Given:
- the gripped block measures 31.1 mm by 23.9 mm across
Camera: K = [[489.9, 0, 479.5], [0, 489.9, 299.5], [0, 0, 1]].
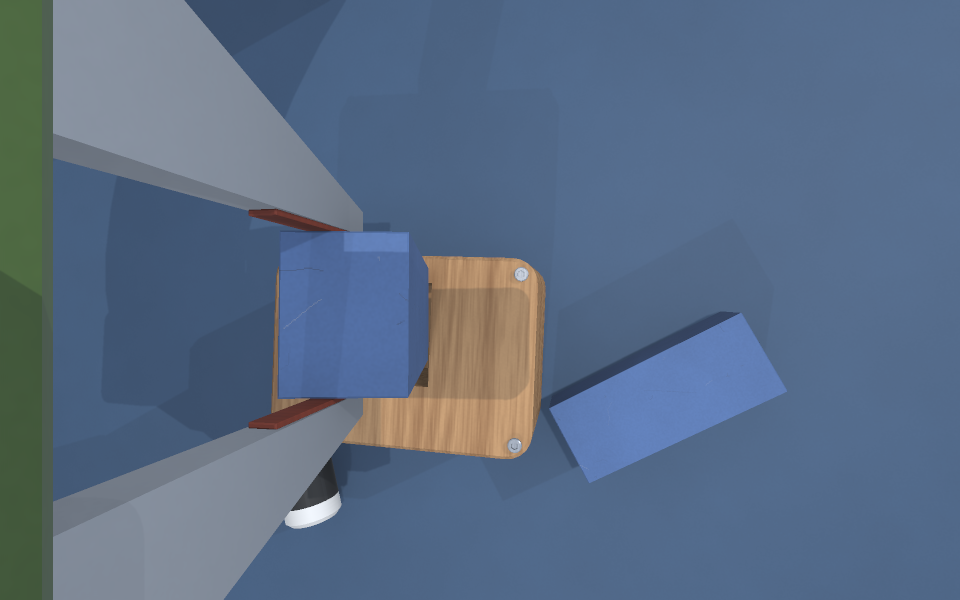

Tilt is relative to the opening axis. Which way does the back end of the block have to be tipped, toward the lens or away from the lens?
Away from the lens

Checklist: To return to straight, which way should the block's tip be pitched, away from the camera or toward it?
The tip should be pitched 14° toward the camera.

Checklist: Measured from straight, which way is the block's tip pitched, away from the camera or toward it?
The tip is pitched 14° away from the camera.

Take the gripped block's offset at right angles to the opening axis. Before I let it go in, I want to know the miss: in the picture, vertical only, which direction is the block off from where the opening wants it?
Up

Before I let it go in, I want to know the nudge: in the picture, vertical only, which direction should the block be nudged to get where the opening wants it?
Down

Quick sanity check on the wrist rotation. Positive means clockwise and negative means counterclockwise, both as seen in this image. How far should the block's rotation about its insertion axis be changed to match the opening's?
2°

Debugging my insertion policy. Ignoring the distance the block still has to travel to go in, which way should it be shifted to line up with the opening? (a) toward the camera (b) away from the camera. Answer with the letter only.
b
